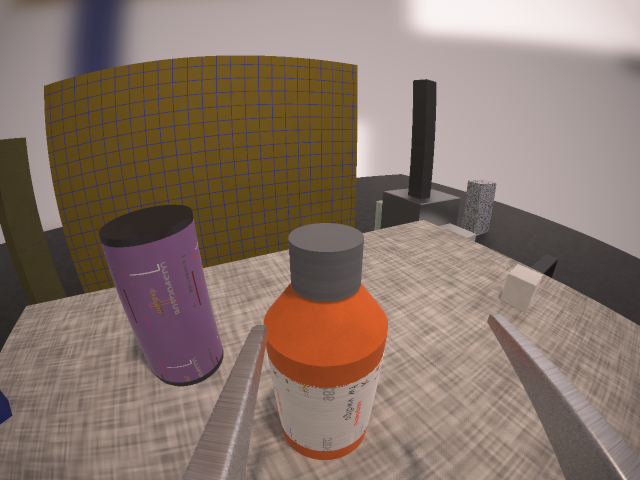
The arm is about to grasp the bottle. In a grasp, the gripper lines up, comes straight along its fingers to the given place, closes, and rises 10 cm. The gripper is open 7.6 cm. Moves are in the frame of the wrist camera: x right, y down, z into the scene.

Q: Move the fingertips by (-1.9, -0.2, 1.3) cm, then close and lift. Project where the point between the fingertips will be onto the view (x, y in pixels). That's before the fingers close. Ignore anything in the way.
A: (328, 312)

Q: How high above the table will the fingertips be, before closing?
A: 10.9 cm

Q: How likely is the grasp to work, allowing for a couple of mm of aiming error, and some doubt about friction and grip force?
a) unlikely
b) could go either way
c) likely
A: a
